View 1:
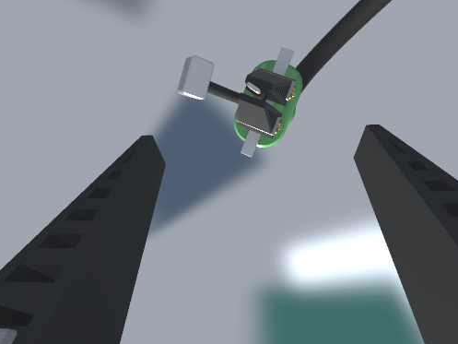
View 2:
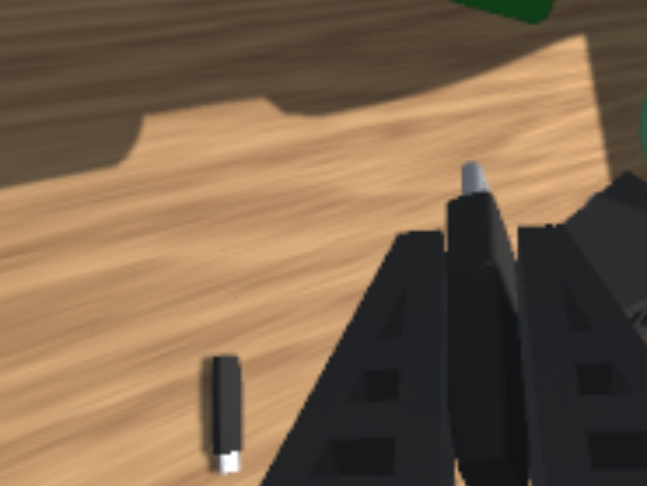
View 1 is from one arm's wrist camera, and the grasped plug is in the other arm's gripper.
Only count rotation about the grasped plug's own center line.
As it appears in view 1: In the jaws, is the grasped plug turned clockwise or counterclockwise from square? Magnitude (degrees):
14.0° clockwise
